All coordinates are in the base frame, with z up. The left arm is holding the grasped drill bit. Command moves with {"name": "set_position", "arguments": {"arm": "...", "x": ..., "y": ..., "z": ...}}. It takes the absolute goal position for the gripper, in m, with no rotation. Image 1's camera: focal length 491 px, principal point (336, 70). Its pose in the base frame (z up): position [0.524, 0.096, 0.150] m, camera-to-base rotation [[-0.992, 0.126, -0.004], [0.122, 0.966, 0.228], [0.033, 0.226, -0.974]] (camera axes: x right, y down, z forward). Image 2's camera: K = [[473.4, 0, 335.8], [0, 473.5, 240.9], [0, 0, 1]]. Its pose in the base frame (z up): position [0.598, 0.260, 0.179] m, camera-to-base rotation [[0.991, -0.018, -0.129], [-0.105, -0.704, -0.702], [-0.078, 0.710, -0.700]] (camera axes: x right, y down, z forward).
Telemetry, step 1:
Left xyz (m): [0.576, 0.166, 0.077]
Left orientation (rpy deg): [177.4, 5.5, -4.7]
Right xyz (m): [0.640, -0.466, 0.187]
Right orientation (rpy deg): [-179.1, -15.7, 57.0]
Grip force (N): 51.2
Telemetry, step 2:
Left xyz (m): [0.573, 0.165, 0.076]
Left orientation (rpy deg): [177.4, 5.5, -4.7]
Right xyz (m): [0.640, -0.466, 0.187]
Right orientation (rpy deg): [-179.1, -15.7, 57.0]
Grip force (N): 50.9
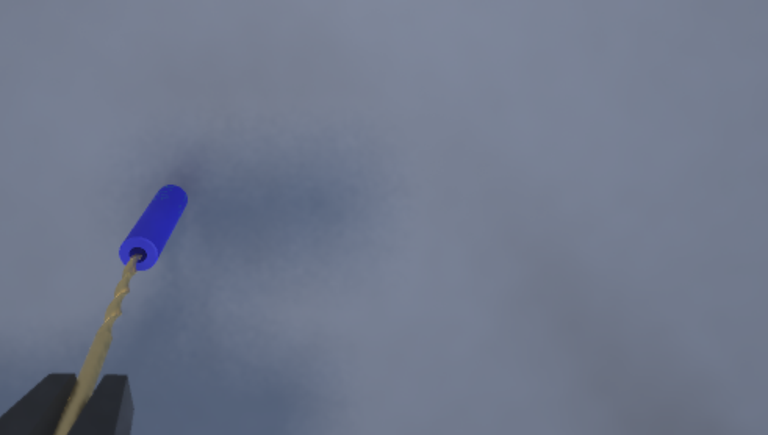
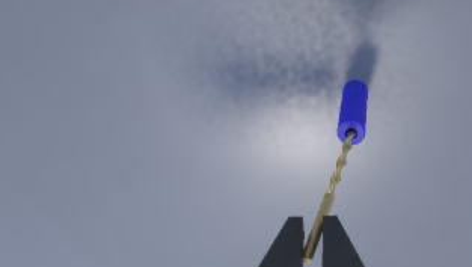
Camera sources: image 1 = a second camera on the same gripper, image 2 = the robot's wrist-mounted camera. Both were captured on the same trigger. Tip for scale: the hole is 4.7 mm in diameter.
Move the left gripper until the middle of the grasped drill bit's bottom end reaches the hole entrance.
{"name": "set_position", "arguments": {"arm": "left", "x": 0.573, "y": 0.165, "z": 0.076}}
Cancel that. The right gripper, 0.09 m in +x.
{"name": "set_position", "arguments": {"arm": "right", "x": 0.730, "y": -0.466, "z": 0.187}}
